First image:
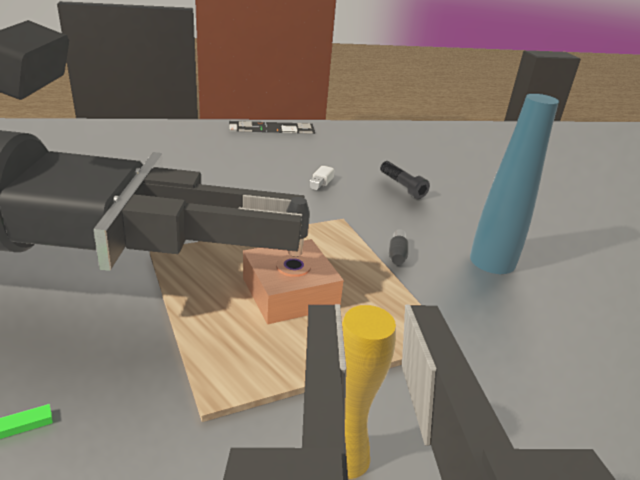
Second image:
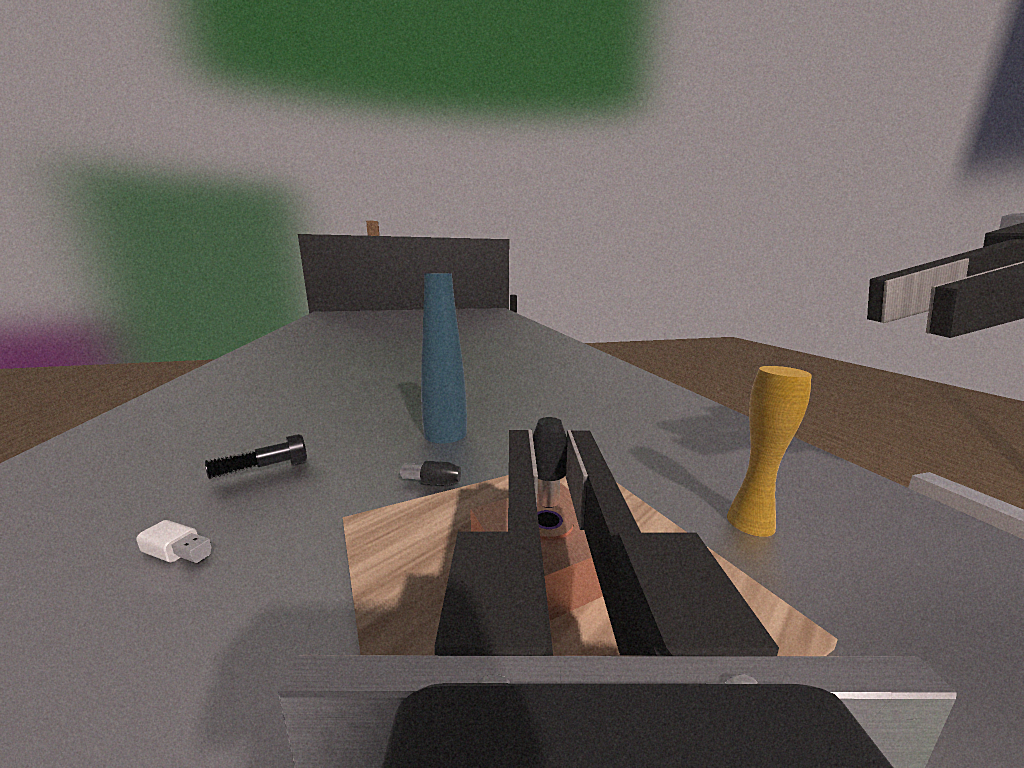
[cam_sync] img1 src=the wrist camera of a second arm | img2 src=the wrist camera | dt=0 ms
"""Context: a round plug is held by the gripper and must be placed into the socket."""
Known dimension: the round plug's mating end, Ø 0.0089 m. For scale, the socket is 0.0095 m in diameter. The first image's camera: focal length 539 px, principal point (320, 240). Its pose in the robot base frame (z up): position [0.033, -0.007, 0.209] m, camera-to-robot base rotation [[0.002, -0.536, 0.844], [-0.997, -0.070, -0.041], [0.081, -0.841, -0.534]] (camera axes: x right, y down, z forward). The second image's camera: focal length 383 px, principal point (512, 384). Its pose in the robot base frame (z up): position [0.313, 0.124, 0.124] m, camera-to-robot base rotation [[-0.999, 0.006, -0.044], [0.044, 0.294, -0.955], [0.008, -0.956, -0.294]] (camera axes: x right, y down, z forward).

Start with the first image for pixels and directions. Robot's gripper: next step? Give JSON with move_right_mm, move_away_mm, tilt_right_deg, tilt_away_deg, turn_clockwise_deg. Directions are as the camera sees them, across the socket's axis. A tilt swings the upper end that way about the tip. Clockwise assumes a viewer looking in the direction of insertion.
{"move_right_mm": -0.2, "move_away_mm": 0.0, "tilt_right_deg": 0, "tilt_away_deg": -1, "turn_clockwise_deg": 0}
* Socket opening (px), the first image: (293, 264)
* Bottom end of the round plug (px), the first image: (294, 254)
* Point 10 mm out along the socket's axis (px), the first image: (294, 250)
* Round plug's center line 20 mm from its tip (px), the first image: (297, 224)
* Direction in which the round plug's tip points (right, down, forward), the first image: [-0.09, 0.85, 0.52]
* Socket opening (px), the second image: (547, 519)
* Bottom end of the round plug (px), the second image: (548, 503)
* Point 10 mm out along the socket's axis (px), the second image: (548, 497)
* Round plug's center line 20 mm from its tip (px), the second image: (549, 457)
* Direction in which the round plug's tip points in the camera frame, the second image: [0.01, 0.96, 0.29]
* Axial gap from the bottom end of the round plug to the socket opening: 7 mm
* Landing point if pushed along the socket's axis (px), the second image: (547, 519)
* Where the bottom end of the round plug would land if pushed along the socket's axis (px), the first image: (294, 264)
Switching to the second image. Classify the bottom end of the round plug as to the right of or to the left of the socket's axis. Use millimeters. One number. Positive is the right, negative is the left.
0
